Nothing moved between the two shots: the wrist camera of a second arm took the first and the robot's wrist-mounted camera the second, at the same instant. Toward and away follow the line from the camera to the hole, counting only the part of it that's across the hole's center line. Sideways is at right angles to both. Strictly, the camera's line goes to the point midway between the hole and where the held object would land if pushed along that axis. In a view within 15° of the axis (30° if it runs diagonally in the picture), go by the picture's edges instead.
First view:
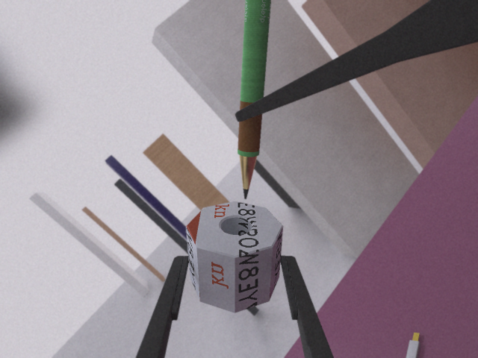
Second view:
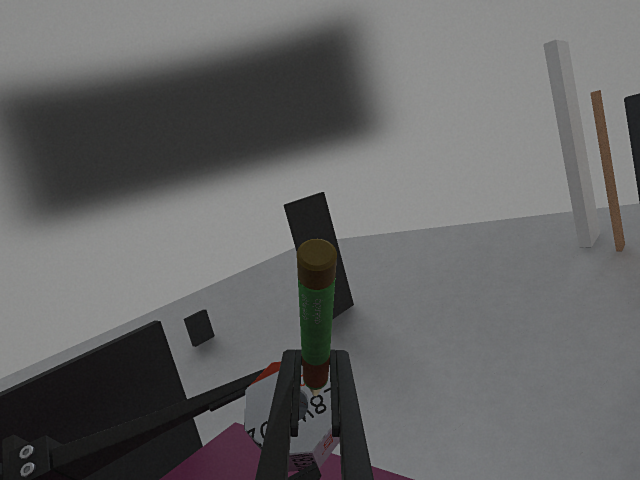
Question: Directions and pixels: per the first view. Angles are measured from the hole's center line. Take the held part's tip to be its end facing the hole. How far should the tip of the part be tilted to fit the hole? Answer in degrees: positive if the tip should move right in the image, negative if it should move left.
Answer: +3°

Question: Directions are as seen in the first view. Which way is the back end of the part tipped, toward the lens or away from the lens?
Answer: Away from the lens

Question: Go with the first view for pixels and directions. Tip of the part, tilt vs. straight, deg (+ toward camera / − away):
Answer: 5°

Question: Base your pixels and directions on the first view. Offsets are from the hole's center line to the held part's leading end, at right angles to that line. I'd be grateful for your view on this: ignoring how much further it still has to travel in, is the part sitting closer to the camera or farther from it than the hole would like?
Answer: farther

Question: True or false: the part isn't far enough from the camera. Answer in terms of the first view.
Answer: False

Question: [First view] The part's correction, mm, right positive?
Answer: -4.4 mm

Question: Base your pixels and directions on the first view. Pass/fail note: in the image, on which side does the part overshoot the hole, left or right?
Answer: Right
